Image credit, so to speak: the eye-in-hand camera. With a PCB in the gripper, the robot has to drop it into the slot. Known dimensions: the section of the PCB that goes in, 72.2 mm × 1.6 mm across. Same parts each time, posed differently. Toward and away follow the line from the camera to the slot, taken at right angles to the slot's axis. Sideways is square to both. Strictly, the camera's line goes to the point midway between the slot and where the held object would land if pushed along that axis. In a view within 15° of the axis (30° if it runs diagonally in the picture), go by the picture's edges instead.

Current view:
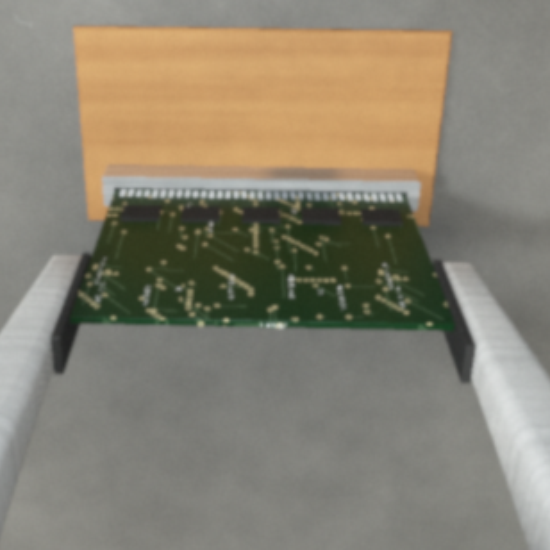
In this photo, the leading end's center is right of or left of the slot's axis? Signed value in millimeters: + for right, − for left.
-0.1
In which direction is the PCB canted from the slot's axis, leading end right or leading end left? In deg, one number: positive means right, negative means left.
0
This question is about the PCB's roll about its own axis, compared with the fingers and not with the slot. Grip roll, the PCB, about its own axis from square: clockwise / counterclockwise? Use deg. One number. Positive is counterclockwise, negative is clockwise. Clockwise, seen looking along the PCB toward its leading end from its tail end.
0
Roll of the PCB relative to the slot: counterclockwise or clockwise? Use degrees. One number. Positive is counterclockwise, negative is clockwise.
0
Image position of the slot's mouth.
(260, 193)
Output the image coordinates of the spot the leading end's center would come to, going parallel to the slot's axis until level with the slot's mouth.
(259, 193)
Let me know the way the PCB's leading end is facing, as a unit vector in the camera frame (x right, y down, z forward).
[0.02, -0.39, 0.92]

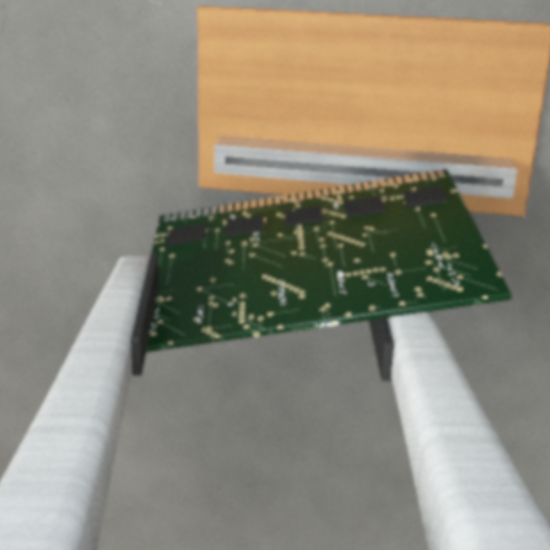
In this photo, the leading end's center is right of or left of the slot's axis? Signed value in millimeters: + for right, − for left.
-13.8
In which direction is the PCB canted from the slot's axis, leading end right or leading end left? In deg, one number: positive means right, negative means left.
-9
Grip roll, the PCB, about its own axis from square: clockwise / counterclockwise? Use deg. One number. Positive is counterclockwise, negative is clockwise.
12
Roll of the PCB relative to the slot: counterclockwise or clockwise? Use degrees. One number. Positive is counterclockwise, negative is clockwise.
12
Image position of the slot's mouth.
(359, 171)
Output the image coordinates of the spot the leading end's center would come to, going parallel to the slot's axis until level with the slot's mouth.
(307, 168)
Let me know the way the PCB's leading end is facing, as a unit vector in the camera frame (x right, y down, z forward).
[0.03, -0.39, 0.92]

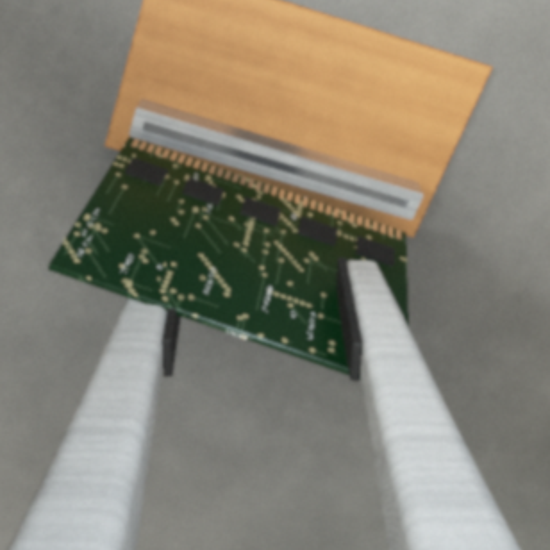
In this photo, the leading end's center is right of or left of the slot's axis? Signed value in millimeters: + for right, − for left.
-2.7
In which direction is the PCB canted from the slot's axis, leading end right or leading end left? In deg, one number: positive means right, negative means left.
8
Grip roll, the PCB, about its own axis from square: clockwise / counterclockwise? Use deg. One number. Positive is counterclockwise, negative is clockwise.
-16
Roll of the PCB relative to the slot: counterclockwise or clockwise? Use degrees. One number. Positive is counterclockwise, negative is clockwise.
0
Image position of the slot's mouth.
(277, 165)
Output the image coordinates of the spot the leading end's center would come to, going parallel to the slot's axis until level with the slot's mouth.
(266, 163)
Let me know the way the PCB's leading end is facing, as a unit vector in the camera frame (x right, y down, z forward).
[0.18, -0.46, 0.87]

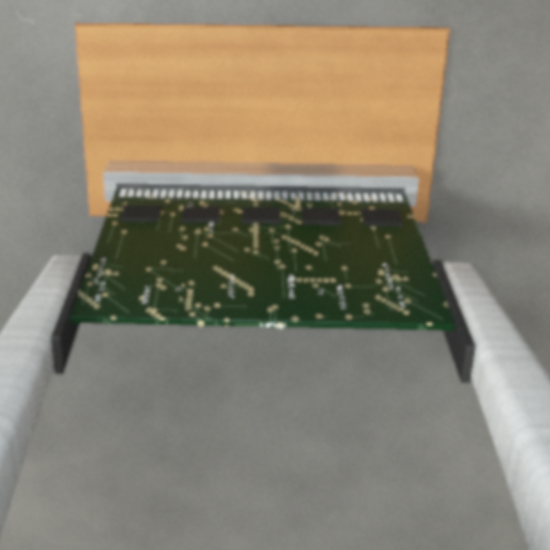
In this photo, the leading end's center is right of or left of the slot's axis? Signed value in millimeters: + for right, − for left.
0.0
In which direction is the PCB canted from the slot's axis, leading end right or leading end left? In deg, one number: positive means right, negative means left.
0
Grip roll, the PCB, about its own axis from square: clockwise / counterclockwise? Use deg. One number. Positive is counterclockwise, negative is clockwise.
0
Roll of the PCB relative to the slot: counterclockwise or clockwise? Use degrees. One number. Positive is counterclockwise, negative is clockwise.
0
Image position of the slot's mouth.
(260, 189)
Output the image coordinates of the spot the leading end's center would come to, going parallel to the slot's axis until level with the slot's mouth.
(260, 189)
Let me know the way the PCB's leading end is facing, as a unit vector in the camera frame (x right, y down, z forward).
[0.03, -0.39, 0.92]

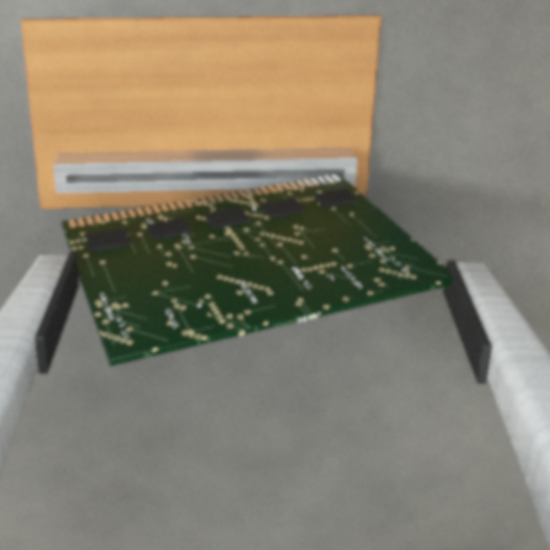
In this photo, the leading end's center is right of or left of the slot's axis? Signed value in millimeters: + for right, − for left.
0.0
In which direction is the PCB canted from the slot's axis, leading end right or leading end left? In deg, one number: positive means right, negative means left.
-17
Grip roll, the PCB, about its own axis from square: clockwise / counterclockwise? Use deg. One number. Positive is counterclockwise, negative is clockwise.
0
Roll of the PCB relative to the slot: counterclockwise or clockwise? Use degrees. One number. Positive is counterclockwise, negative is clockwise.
0
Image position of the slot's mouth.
(207, 175)
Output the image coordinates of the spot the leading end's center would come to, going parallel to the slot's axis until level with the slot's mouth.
(207, 175)
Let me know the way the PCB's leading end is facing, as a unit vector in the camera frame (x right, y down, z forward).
[-0.35, -0.36, 0.86]

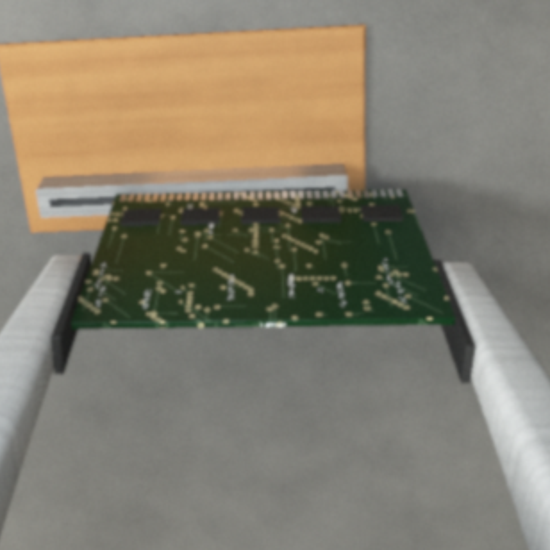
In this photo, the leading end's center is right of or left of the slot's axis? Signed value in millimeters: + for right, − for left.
17.2
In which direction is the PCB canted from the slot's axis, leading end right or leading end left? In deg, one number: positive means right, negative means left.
0
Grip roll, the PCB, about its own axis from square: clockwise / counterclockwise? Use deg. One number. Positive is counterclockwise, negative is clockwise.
2
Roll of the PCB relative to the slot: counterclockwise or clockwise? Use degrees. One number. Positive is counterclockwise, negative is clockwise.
-2
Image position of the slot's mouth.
(191, 197)
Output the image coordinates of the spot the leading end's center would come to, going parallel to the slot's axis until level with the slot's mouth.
(259, 189)
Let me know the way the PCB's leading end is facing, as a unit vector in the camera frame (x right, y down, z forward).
[0.02, -0.39, 0.92]

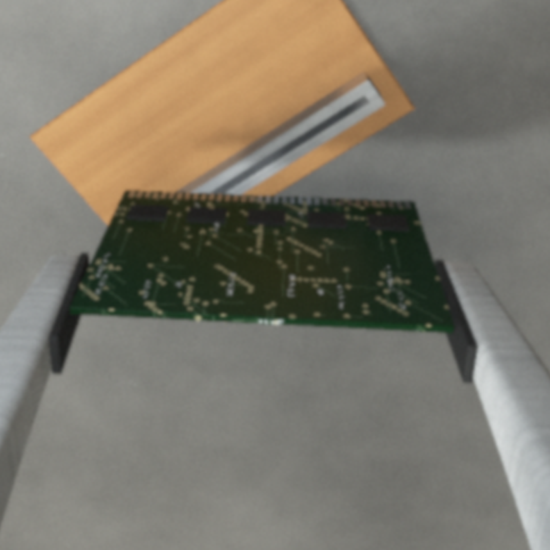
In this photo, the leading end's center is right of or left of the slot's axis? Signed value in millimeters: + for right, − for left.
4.6
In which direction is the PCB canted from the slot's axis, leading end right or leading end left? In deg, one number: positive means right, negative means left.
3
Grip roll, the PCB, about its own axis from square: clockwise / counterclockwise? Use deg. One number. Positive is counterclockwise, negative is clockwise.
0
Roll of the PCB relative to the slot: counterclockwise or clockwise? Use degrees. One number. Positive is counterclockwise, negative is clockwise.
-36
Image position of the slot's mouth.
(249, 172)
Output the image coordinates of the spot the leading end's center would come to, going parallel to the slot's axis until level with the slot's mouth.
(267, 173)
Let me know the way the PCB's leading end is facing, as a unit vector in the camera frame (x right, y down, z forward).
[0.07, -0.36, 0.93]

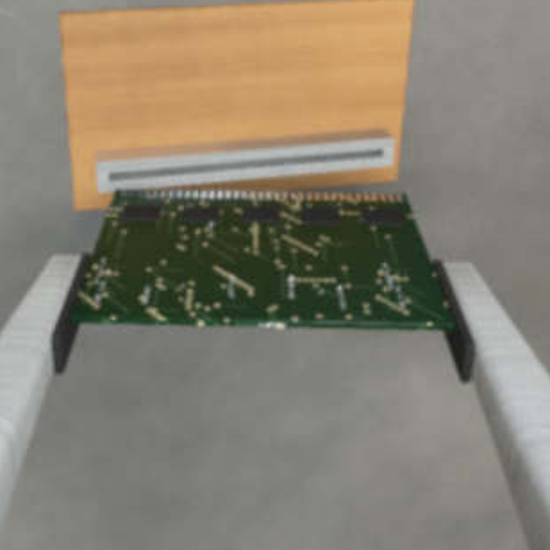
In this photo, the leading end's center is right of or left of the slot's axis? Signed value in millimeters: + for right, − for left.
-1.5
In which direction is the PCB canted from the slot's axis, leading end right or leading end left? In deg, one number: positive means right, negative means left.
12
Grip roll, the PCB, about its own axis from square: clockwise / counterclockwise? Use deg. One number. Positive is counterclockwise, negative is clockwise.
0
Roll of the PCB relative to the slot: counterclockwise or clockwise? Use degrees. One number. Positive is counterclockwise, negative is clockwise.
0
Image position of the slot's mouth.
(251, 164)
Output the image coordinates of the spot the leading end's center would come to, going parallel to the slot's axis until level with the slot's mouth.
(250, 176)
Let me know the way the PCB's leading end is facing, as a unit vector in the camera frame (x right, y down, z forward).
[0.03, -0.39, 0.92]
